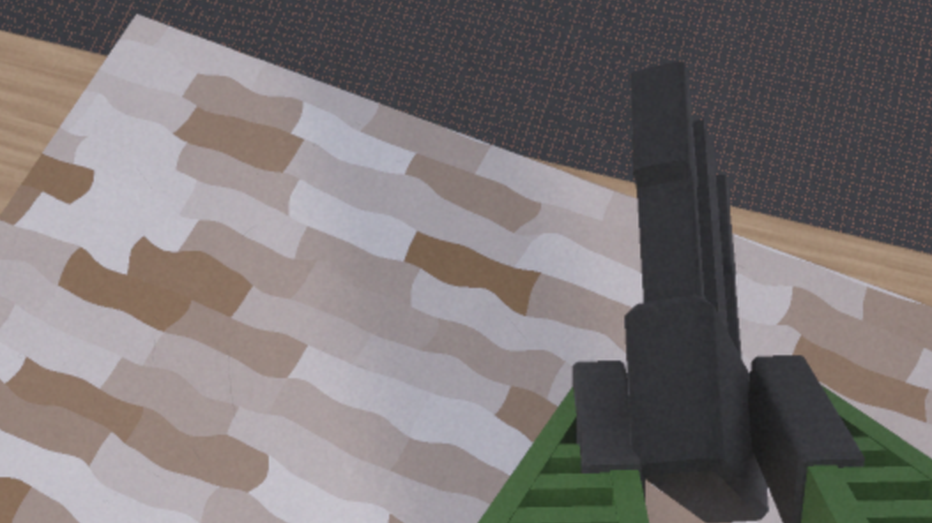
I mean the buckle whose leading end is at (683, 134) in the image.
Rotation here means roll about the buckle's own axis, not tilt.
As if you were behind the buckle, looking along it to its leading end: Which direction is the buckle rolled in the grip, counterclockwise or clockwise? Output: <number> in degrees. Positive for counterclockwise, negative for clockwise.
18.5
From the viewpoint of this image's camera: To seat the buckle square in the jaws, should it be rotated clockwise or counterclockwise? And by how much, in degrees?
Clockwise, 18.5°
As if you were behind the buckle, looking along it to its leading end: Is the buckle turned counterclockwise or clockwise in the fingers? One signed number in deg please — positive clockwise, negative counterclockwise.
-18.5
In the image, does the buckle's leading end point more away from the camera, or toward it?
Away
